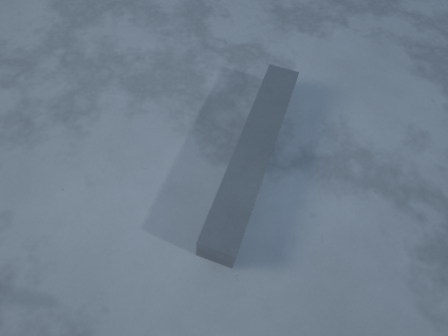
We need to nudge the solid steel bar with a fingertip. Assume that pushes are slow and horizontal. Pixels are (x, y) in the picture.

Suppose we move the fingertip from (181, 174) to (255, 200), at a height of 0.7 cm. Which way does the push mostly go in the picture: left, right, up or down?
right

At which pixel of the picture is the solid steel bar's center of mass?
(253, 154)

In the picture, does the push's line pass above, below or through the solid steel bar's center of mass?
Below it

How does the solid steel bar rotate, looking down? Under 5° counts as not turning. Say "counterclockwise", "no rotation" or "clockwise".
counterclockwise
